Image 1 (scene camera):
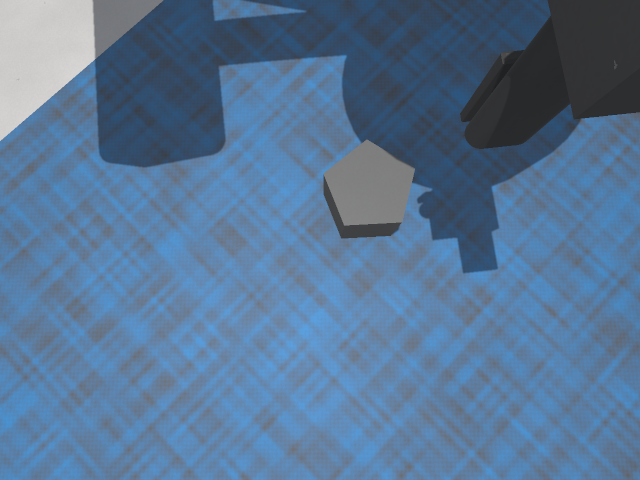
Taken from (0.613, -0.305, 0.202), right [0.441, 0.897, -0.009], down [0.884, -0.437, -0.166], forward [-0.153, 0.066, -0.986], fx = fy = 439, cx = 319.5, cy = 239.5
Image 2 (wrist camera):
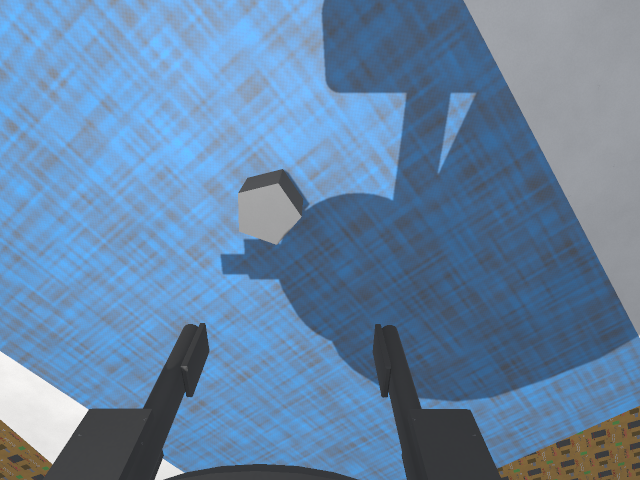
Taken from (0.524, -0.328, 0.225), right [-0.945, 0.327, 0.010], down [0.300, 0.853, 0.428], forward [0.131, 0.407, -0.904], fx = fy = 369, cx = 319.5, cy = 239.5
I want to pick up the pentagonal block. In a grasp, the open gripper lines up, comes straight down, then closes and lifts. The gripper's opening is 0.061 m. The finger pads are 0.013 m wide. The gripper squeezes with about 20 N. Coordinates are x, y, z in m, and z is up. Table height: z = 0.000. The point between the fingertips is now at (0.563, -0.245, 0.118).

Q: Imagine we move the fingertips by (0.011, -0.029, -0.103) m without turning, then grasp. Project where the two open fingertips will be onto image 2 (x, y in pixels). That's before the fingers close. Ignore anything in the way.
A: (215, 189) and (318, 191)

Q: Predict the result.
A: It's held firmly, and lifts cleanly.

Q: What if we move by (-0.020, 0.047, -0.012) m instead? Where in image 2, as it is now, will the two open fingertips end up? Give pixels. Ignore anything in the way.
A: (303, 386) and (440, 387)

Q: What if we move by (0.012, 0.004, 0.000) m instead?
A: (182, 353) and (344, 353)

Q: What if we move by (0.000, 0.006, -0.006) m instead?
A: (219, 337) and (375, 337)

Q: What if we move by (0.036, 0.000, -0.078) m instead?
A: (187, 262) and (294, 263)

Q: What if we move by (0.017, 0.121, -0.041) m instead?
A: (290, 447) and (390, 447)

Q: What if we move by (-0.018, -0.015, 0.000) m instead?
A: (236, 289) and (413, 290)

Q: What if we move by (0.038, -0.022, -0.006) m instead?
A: (92, 309) and (257, 310)

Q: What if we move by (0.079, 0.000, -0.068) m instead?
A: (113, 293) and (221, 294)
